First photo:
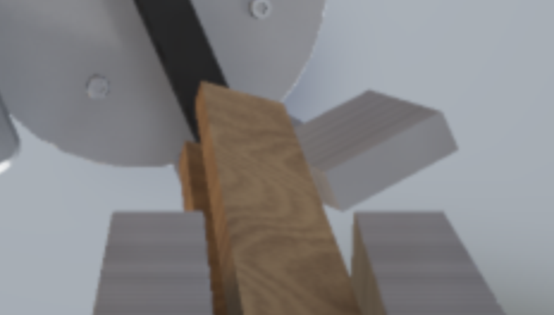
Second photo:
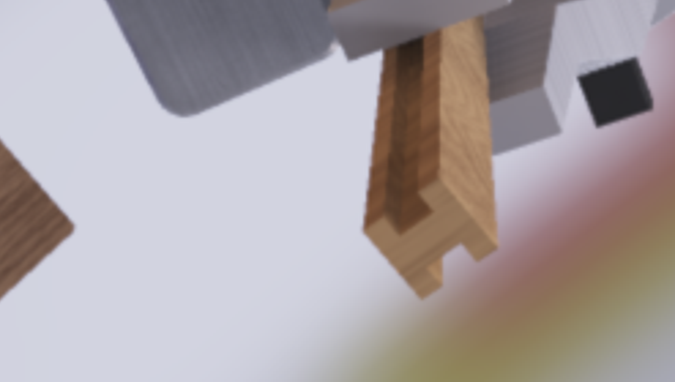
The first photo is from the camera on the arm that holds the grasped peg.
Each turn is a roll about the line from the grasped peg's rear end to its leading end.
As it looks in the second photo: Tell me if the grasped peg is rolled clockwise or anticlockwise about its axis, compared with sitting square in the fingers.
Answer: Anticlockwise

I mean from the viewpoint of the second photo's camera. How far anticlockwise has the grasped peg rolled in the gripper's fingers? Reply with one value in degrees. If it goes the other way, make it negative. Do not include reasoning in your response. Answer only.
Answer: 15.3

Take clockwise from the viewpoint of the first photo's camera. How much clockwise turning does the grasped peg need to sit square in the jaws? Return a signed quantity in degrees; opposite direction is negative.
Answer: -15.3

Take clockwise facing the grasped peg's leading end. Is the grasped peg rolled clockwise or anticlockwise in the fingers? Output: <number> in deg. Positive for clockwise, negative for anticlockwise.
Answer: -15.3
